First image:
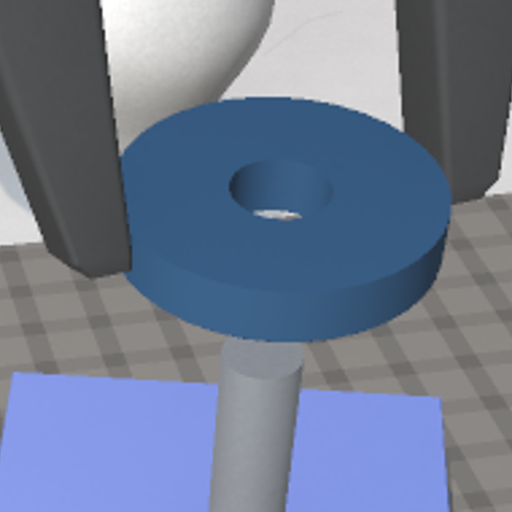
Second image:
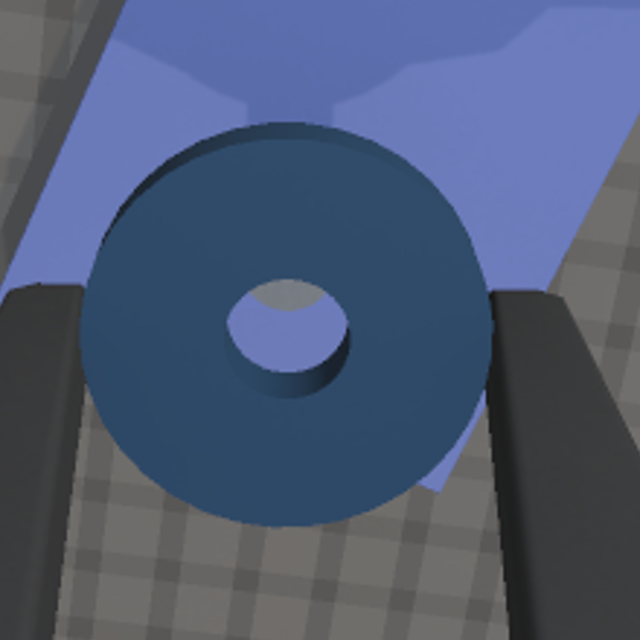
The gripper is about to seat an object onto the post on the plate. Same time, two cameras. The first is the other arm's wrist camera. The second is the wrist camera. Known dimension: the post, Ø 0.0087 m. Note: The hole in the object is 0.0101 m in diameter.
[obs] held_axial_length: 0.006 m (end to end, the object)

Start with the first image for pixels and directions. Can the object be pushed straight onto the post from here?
Yes. It's lined up and straight, so slide it straight on.

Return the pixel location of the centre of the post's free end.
[262, 352]

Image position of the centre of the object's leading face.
[275, 240]

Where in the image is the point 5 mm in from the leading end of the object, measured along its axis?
[280, 197]

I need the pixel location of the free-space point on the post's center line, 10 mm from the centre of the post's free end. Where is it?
[270, 275]

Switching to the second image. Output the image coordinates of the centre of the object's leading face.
[287, 315]

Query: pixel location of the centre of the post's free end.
[288, 265]

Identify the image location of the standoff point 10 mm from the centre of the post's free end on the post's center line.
[288, 300]

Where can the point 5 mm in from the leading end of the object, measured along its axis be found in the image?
[287, 335]

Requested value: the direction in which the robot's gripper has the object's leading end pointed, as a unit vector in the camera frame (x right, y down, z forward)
[-0.05, -0.30, 0.95]

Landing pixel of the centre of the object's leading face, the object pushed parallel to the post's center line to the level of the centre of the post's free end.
[287, 263]

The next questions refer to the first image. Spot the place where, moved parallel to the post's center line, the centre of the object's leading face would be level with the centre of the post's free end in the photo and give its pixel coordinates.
[263, 353]
